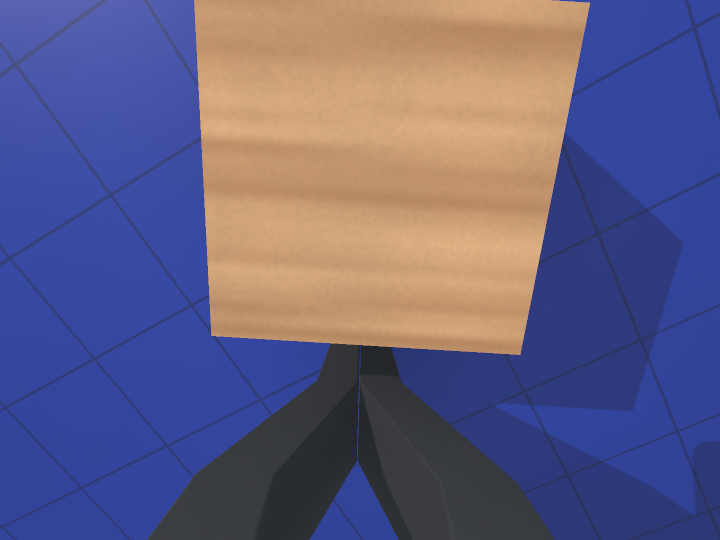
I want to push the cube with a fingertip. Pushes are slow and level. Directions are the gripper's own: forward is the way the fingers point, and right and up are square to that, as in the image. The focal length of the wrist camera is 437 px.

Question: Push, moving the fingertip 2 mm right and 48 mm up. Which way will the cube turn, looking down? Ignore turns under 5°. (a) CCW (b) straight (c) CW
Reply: b

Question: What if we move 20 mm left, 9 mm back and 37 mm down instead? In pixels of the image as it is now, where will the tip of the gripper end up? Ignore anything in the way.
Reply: (282, 505)
